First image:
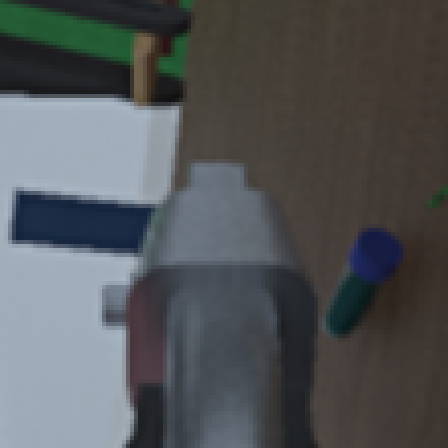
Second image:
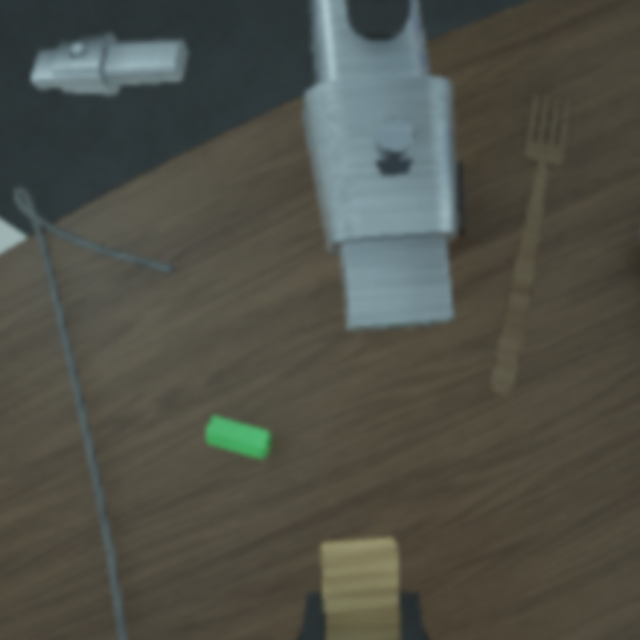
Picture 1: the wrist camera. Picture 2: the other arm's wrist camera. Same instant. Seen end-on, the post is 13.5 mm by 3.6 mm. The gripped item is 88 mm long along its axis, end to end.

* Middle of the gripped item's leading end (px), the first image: x=217, y=213
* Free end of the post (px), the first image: x=142, y=80
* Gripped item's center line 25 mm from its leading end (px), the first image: x=219, y=279
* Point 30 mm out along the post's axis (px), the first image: x=130, y=135
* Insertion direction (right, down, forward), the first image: [0.09, -0.36, 0.93]
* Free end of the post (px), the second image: x=358, y=540
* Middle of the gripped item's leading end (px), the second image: x=399, y=326
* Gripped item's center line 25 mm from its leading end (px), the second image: x=387, y=204
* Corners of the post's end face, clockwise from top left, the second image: x=326, y=541, x=390, y=537, x=391, y=539, x=326, y=543
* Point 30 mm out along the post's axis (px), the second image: x=351, y=374
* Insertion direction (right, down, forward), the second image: [0.05, 1.00, 0.01]
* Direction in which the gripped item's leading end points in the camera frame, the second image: [0.08, 1.00, -0.01]
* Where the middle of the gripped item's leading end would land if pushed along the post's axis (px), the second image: x=407, y=518
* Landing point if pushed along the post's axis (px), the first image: x=219, y=130
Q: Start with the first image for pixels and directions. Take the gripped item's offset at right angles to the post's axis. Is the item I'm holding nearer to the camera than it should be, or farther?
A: It's farther than it should be.
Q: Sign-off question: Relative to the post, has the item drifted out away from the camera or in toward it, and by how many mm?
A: Out away from the camera, 10.0 mm
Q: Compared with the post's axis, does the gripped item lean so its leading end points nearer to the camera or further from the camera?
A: Further
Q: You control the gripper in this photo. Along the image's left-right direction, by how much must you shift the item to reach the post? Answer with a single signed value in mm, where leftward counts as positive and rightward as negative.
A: +17.9 mm
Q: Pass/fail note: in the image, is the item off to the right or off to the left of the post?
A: Off to the right
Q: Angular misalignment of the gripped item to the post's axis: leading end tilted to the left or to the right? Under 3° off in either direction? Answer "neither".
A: neither
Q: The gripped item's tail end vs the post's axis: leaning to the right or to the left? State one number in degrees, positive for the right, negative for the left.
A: 1
